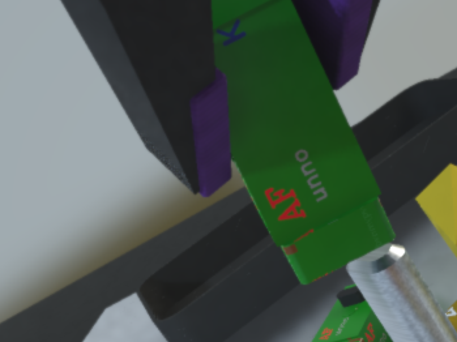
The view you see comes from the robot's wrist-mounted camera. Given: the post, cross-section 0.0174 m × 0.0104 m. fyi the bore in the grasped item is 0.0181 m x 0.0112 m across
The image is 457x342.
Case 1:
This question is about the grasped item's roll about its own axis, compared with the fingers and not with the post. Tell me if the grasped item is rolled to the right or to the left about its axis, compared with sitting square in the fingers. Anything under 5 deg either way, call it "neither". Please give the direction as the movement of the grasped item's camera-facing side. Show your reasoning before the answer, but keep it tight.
Across its bottom, its midline runs from [289, 263] to [377, 218]
Square in the fingers, that would run from [296, 268] to [369, 215]
So it's rolled about 21° to the left
So: Left
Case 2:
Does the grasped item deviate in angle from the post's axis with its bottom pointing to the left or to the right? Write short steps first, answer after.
Bottom at [333, 241]
50 mm back along its center line: [225, 15]
If it were straight, that would be at [197, 31]
The difference has a component of 32.0 px to the right
At about 5.35 px/mm, that's 32.0 / 5.35 = 6.0 mm
Its top leans asin(6.0 / 50) = 7° that way, so its bottom points to the left
So: Left
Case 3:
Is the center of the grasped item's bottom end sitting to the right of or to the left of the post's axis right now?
Left
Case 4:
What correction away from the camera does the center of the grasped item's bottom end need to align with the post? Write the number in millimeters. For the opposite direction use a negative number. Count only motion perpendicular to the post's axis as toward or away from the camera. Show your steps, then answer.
Bottom at [333, 241], post at [369, 251]
Gap along the axis ≈ 10.1 mm
Pushed straight on, it lands at [358, 279]
Its miss has a component of 17.9 px nearer to the camera
Scale that way ≈ 1.74 px/mm
Offset = 17.9 / 1.74 = 10.3 mm
So: 10.3
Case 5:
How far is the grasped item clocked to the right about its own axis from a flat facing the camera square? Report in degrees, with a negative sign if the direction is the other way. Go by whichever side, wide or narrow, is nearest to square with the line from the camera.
5
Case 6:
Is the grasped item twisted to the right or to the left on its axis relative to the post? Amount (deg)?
21 deg left
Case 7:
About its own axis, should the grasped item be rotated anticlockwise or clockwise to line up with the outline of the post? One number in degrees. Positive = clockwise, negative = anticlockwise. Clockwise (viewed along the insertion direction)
-21
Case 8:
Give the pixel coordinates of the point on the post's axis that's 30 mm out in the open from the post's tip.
[298, 139]
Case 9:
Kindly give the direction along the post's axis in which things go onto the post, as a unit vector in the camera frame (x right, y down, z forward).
[0.54, 0.80, 0.25]
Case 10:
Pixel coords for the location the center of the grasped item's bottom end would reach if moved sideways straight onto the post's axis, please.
[346, 214]
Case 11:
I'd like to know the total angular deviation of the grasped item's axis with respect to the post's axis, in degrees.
8
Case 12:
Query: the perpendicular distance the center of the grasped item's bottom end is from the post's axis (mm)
11.5
